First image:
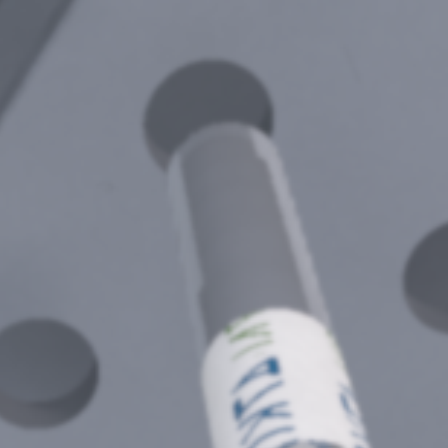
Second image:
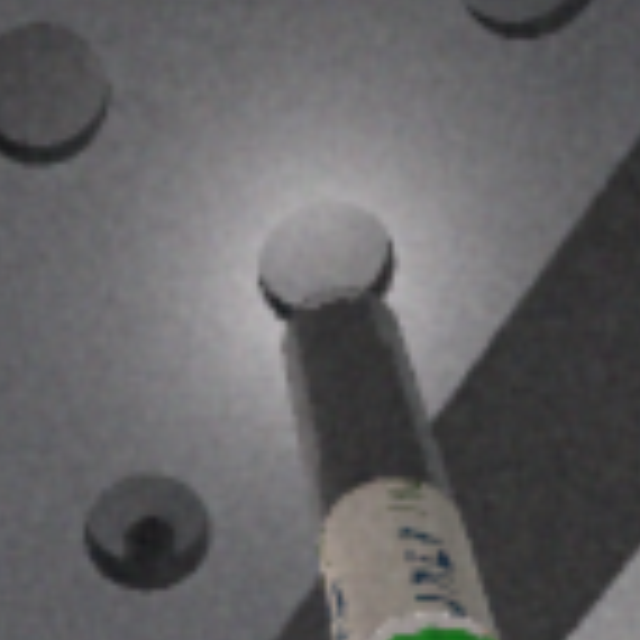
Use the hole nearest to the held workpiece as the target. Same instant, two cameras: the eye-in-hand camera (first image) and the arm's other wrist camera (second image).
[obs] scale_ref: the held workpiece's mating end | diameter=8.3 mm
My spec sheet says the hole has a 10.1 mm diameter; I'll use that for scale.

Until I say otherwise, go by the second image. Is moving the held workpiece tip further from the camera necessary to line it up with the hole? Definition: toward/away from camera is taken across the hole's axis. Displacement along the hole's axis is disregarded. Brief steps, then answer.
The second image: tip at [340, 339], hole at [326, 268]
The first image: tip at [223, 173], hole at [208, 123]
Let g be the gap along the axis, d the offset away from the second image's camera, and s the offset to the right in the second image
s ≈ -0.2 mm
In the second image it looks 4.9 mm out along the axis: 0.32 g + 0.95 d = 4.9
In the first image it looks 3.7 mm out along the axis: 0.33 g - 0.94 d + 0.01 s = 3.7
Solving: g = 13.2 mm, d = 0.7 mm
Answer: no
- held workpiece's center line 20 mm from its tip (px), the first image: [249, 279]
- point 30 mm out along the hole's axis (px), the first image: [243, 271]
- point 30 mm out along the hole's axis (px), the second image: [363, 418]
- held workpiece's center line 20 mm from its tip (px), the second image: [367, 448]
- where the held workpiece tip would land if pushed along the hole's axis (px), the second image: [325, 278]
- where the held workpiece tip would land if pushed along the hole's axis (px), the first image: [209, 113]
